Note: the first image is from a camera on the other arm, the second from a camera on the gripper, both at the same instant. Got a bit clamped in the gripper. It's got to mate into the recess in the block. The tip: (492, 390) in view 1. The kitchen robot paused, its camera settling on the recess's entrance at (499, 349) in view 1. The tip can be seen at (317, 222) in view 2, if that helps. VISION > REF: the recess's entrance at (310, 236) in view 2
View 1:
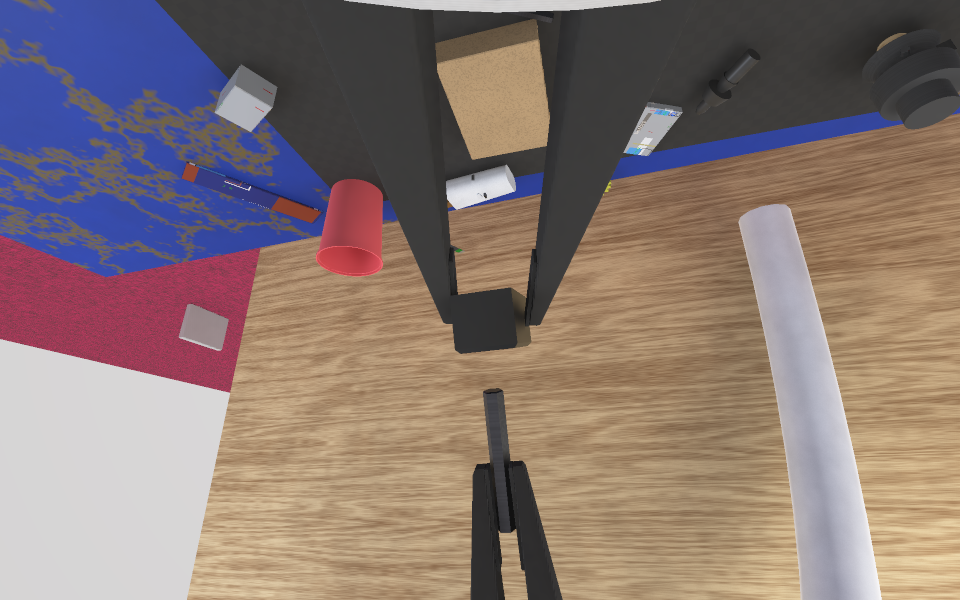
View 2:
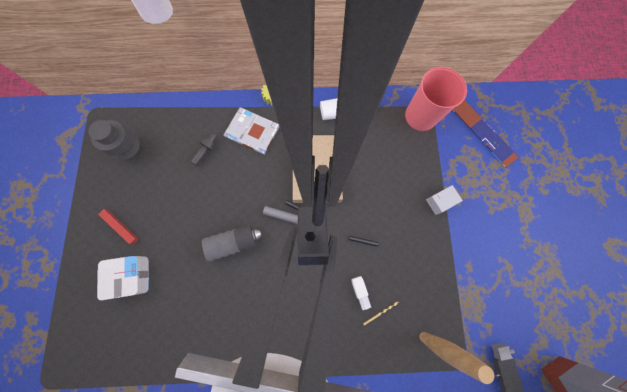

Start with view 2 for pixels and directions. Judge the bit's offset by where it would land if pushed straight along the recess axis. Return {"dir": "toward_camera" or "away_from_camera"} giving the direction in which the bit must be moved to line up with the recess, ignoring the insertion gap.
{"dir": "toward_camera"}
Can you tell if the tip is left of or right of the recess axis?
Right
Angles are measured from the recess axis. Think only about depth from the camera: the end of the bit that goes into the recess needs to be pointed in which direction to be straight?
Away from the camera
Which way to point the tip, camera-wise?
Away from the camera.
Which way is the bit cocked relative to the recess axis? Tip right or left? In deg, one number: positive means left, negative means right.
1.6
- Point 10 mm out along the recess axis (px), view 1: (503, 384)
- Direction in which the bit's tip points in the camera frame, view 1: [-0.10, -0.99, -0.01]
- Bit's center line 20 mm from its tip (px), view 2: (319, 199)
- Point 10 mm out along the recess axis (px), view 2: (310, 229)
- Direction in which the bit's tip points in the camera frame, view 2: [-0.05, 0.63, 0.78]
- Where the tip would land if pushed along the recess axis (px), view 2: (317, 231)
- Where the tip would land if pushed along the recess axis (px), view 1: (488, 350)
